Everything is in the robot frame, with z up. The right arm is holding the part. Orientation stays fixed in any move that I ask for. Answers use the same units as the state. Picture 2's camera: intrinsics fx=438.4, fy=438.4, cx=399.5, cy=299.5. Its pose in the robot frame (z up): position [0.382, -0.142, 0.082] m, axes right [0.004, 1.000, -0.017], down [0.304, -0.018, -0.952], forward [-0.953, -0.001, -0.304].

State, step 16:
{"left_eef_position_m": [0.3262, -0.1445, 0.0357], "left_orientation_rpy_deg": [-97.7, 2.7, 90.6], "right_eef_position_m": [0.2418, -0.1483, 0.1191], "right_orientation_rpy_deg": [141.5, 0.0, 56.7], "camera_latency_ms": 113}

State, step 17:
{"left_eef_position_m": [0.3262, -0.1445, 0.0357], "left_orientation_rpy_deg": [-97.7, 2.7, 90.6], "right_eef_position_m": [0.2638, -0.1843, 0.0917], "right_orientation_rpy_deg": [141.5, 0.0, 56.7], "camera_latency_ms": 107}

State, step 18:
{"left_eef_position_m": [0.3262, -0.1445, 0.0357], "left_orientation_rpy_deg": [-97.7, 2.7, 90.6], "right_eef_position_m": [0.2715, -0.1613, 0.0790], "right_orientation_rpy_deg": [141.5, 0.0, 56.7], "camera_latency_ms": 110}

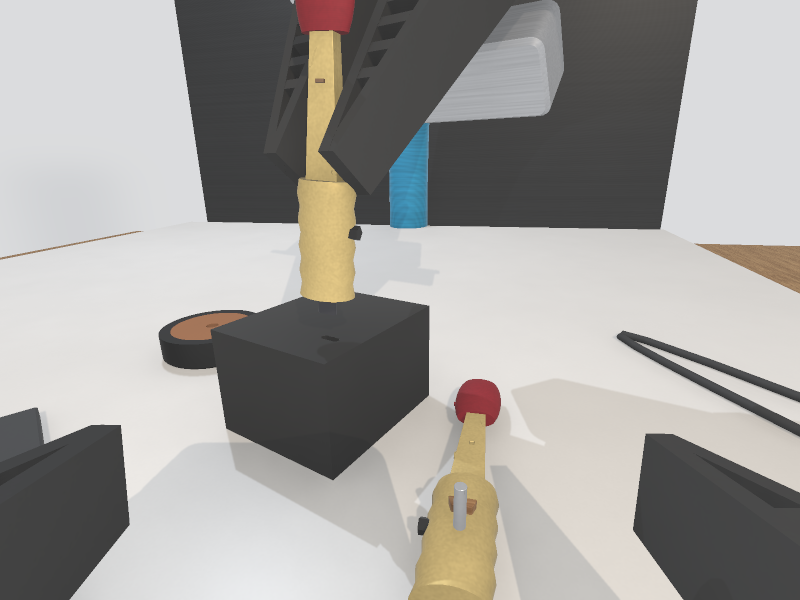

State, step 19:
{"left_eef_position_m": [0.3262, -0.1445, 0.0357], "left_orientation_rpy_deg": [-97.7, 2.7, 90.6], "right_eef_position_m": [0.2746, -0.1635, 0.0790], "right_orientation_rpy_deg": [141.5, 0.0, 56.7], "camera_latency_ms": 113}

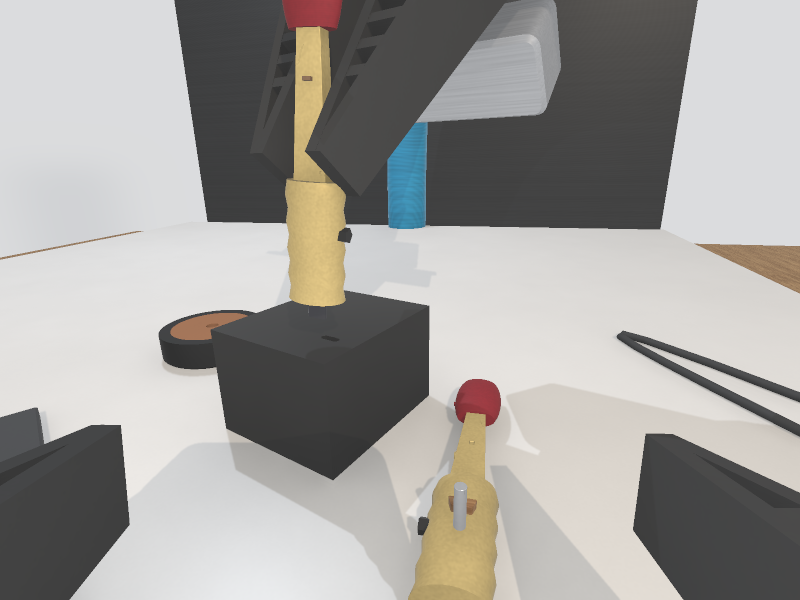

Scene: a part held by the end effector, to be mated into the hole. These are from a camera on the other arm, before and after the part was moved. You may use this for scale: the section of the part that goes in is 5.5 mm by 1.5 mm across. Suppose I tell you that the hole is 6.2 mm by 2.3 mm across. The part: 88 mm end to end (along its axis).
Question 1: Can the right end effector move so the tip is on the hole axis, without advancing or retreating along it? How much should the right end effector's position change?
[-0.0035, 0.0024, 0.0000]
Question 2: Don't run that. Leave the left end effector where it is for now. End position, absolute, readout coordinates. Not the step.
[0.3262, -0.1445, 0.0357]
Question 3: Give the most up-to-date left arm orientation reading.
[-97.7, 2.7, 90.6]
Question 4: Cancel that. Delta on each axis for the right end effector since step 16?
[0.0328, -0.0152, -0.0401]
